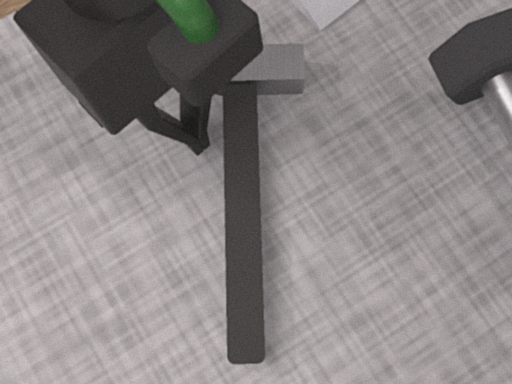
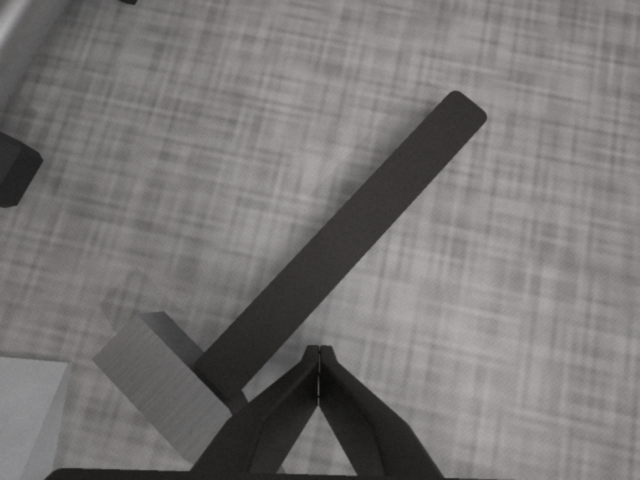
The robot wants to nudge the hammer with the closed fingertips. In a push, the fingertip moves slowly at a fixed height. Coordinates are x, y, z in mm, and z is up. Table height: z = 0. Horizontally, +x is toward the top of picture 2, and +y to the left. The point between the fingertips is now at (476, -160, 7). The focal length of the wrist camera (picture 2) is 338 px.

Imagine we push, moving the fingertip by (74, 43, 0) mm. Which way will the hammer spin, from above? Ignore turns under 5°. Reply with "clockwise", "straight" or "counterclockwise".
counterclockwise

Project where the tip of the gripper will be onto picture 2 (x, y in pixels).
(236, 215)

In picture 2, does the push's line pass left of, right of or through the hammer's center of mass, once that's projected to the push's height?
Right of it

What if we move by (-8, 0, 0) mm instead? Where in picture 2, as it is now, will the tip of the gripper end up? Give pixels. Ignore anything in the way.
(319, 383)
